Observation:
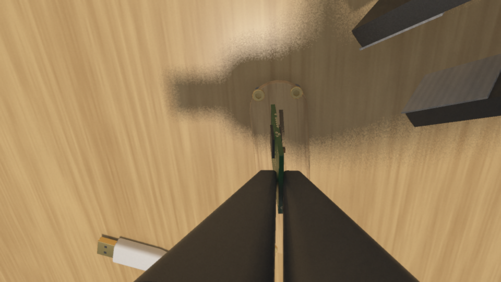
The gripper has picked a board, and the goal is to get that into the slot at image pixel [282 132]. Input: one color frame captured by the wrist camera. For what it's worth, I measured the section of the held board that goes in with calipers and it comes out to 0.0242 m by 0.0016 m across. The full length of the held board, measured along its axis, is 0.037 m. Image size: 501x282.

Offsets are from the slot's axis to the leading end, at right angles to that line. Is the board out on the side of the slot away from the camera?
No
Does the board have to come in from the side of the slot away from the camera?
No
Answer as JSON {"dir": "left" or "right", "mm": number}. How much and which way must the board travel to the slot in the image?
{"dir": "right", "mm": 4.4}
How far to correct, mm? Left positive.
-4.4 mm
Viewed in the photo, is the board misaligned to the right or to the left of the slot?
Left
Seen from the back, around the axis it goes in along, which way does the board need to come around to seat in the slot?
Counterclockwise
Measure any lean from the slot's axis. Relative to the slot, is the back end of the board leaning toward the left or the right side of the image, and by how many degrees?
Toward the right side, 6 degrees
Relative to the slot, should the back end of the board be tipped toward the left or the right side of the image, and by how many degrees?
Toward the left side, 6 degrees
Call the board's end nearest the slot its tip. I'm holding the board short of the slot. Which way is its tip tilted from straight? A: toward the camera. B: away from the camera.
A
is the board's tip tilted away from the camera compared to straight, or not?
no
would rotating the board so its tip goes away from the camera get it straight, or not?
yes
